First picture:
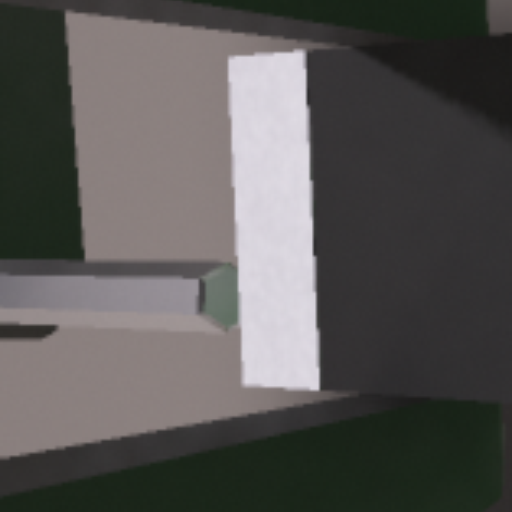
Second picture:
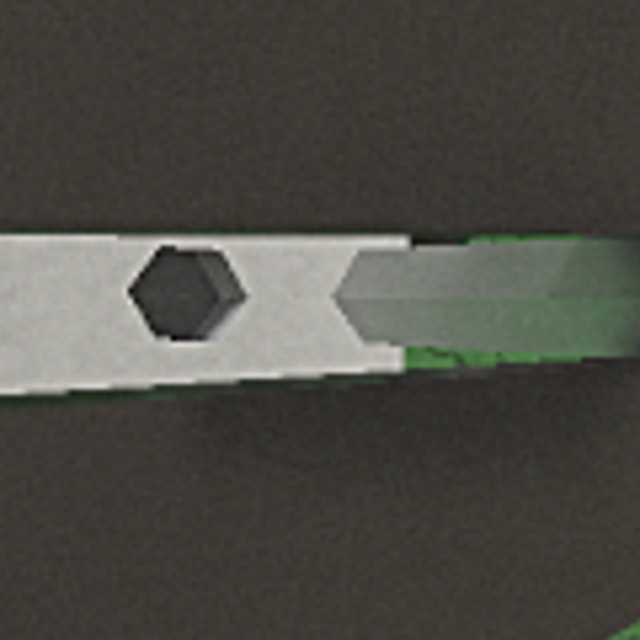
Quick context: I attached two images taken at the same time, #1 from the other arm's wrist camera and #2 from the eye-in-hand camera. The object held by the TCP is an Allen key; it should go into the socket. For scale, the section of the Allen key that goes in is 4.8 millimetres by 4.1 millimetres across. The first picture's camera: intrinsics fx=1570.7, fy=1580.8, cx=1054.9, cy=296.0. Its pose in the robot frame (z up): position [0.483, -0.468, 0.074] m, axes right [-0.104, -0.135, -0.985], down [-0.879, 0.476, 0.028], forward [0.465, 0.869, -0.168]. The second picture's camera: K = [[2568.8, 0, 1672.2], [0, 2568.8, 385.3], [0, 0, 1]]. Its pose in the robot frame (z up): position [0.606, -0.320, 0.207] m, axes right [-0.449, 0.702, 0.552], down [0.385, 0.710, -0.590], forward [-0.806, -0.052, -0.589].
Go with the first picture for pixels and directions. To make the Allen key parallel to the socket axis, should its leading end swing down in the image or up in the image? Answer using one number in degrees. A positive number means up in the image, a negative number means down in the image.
0
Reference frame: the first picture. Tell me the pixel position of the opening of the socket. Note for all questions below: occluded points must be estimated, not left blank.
(369, 219)
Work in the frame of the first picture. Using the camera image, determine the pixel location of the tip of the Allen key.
(229, 297)
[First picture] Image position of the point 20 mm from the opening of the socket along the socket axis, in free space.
(173, 220)
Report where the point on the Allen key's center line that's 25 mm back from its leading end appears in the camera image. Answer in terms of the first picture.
(17, 291)
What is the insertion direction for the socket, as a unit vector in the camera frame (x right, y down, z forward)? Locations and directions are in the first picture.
[0.88, 0.02, -0.47]
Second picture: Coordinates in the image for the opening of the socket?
(188, 294)
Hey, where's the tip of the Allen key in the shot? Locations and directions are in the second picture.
(389, 296)
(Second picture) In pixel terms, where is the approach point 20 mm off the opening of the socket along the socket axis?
(295, 294)
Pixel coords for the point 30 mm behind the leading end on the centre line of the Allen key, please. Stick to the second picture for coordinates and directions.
(624, 296)
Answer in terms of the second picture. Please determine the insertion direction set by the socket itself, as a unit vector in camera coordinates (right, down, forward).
[-0.66, -0.03, 0.76]
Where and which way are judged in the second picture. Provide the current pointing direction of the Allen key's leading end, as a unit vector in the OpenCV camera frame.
[-0.66, -0.03, 0.76]
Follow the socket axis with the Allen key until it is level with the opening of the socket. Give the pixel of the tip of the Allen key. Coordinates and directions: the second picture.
(309, 295)
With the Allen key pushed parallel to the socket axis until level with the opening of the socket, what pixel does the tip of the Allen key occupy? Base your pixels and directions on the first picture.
(369, 301)
